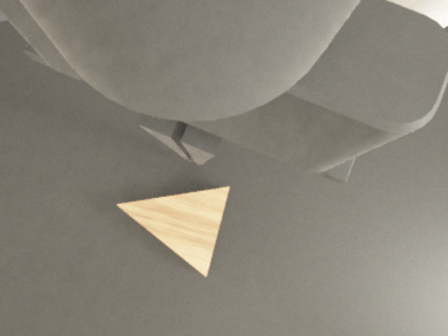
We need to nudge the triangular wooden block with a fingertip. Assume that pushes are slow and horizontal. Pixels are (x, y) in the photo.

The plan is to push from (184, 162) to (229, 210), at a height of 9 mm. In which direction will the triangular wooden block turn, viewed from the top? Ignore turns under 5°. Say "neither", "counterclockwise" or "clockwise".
clockwise
